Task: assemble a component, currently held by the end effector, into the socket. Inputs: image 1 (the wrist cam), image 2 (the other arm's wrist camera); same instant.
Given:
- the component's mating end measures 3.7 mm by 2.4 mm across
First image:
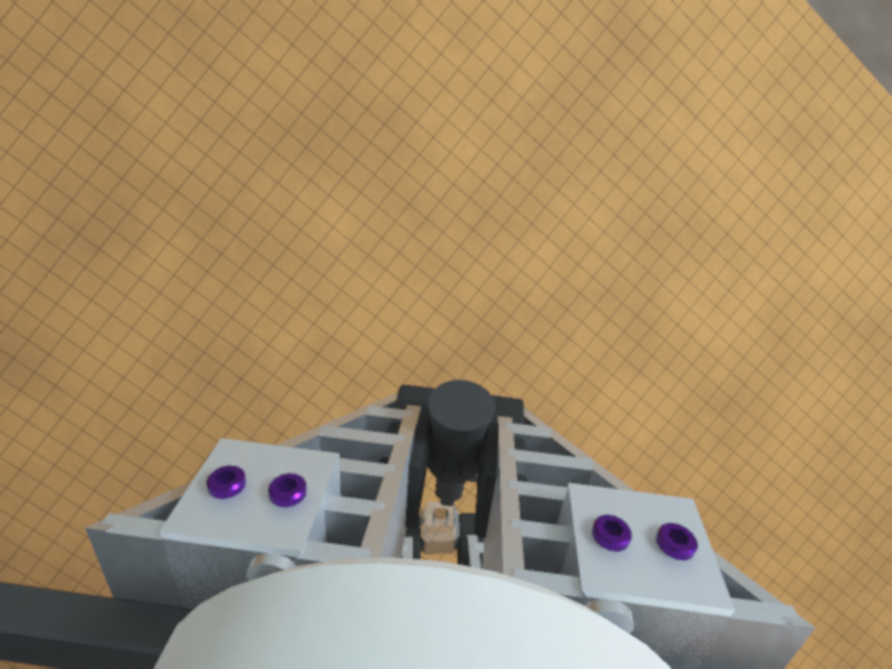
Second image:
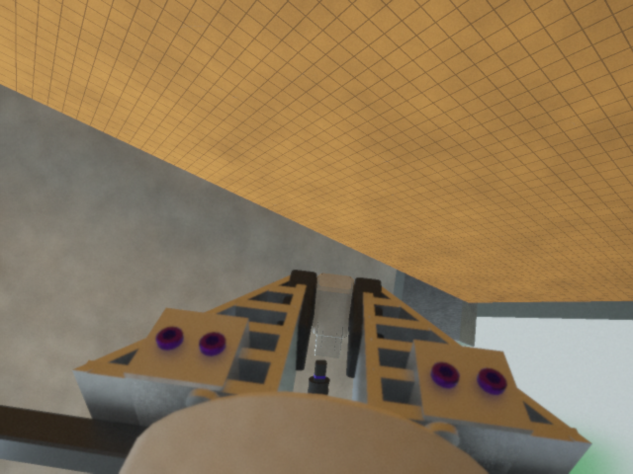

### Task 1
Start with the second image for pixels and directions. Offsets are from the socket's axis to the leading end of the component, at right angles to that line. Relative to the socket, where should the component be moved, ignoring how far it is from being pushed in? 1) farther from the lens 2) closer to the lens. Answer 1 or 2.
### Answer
2
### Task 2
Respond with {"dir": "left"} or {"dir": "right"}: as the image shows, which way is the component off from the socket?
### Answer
{"dir": "left"}
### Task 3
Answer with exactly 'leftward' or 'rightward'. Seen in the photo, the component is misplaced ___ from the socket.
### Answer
leftward
